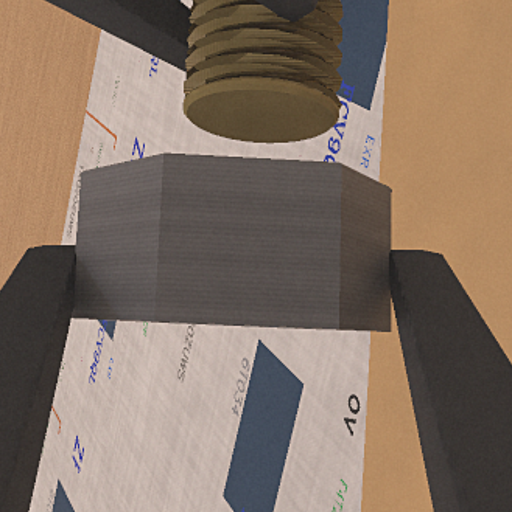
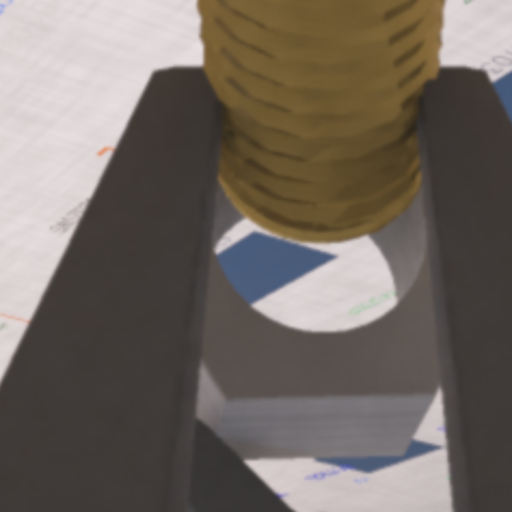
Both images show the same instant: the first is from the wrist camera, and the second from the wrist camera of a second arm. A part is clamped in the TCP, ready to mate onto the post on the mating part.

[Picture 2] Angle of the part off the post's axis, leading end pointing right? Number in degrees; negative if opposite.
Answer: 7

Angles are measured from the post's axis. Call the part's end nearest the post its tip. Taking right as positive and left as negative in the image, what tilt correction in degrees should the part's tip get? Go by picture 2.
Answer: -7°

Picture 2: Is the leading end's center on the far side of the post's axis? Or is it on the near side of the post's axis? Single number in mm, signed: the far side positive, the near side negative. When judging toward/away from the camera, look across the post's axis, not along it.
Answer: -3.0

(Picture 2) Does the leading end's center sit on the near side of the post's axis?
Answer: Yes

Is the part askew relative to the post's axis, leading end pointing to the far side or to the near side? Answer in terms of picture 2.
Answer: Near side

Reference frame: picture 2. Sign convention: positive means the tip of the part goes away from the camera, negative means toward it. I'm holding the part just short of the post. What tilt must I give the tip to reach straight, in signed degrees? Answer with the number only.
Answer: 6
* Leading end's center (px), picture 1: (238, 178)
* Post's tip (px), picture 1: (260, 118)
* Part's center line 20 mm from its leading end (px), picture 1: (232, 322)
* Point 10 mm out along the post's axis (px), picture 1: (256, 183)
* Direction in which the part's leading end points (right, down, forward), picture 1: [0.04, -0.97, 0.22]
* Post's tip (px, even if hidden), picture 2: (321, 152)
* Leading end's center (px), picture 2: (319, 225)
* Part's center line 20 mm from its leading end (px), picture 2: (299, 295)
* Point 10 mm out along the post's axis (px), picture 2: (321, 202)
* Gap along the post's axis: 10.0 mm
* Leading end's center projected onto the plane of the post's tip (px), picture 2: (319, 176)
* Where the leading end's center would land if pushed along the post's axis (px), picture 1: (242, 113)

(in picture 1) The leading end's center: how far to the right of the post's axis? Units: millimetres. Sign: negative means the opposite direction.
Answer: -2.7
